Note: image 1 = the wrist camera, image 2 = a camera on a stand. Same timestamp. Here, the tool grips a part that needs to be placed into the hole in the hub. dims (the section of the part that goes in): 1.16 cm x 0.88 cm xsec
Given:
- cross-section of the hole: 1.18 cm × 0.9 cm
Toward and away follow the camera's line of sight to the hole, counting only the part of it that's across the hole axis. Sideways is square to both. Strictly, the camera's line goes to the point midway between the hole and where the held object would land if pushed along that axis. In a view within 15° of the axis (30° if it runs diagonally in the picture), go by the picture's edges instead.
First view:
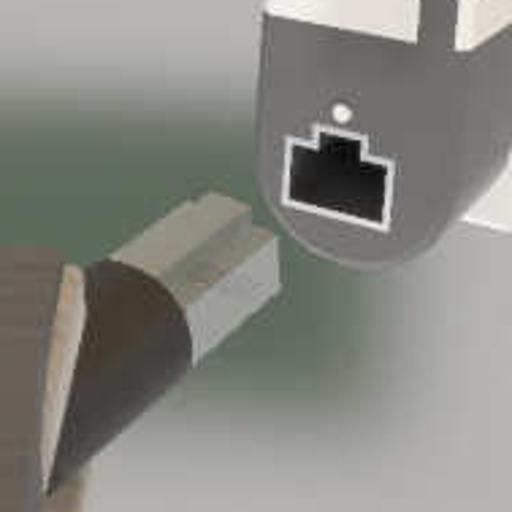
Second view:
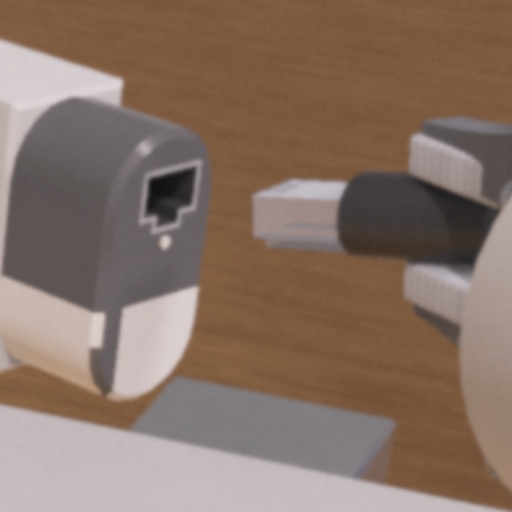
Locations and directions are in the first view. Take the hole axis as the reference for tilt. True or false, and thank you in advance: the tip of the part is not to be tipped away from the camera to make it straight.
False
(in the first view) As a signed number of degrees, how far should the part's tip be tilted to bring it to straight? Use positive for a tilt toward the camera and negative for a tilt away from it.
-14°
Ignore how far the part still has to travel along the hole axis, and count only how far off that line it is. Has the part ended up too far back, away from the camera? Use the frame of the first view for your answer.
Yes
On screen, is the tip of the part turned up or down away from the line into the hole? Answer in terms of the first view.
up
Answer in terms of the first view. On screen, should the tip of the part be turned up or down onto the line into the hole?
down
